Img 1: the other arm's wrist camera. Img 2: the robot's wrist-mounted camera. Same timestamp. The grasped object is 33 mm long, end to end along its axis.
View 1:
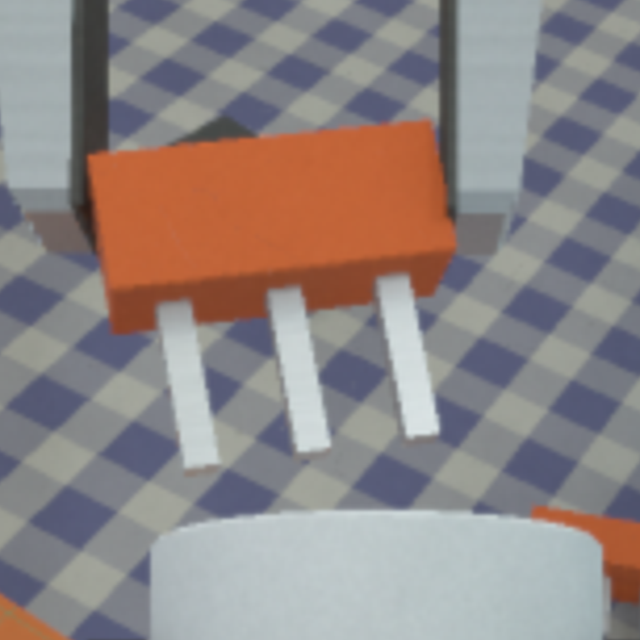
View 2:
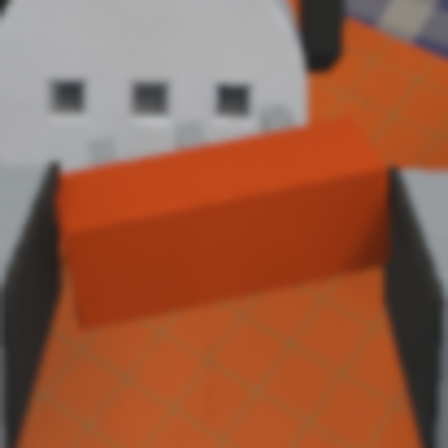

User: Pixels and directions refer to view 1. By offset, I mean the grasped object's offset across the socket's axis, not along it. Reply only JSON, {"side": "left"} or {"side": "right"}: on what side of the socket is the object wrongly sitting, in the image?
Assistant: {"side": "left"}
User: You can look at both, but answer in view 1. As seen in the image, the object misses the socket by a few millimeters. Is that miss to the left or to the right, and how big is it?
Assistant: To the left, 5.8 mm
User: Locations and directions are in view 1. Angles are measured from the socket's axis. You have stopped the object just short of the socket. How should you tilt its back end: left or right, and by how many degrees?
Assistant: Right, 11°
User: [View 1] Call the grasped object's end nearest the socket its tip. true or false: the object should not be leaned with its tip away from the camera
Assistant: false
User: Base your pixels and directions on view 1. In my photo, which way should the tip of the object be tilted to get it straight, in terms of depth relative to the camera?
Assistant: Away from the camera
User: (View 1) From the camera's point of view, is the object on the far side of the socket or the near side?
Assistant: The far side
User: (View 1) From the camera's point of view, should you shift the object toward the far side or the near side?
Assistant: The near side
